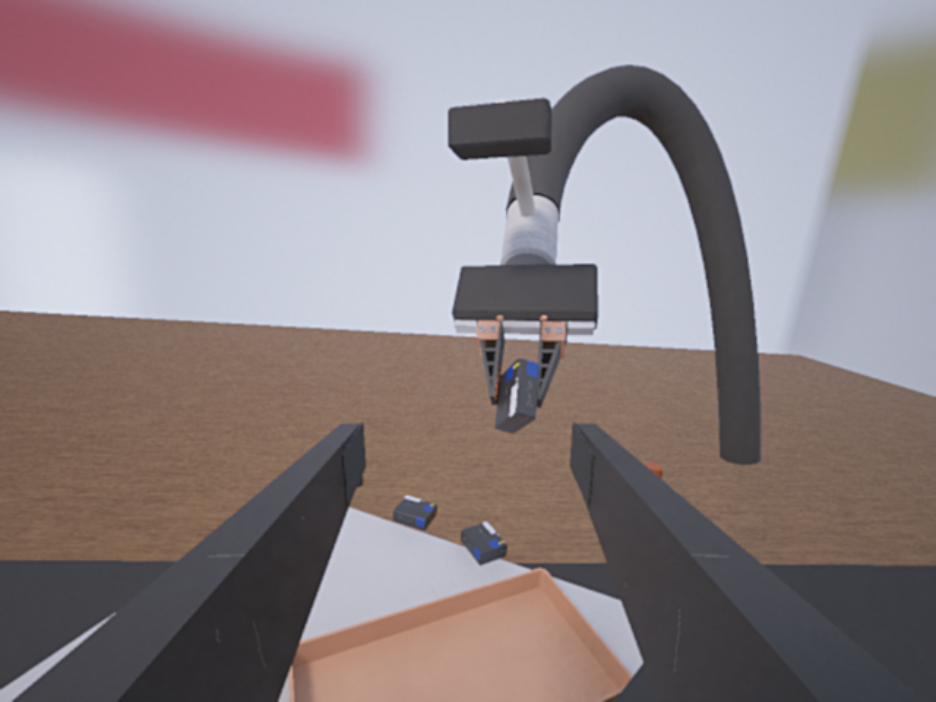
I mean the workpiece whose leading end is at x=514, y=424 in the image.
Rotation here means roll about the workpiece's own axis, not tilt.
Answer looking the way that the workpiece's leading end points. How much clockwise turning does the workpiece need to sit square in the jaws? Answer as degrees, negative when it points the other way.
30.3
